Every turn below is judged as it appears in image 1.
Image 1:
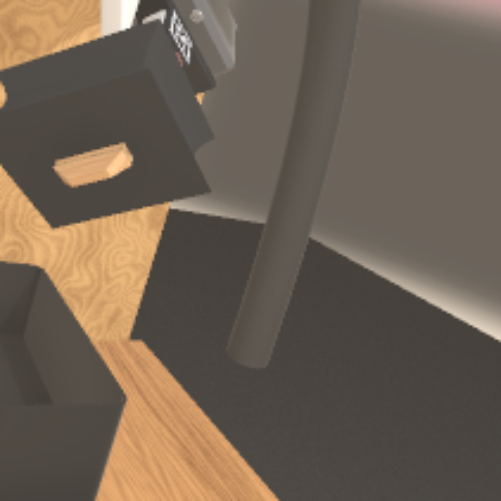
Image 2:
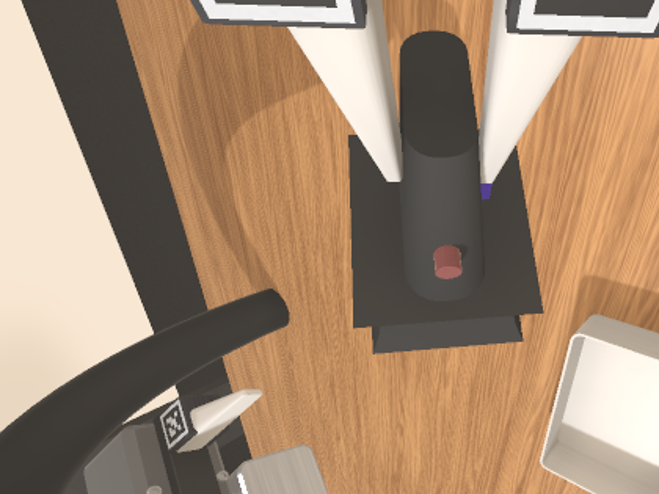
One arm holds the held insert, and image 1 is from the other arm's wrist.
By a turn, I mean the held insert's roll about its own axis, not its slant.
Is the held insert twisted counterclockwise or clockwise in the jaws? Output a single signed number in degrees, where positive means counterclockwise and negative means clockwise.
-5

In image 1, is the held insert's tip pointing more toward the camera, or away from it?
Toward

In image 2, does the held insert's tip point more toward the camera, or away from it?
Away
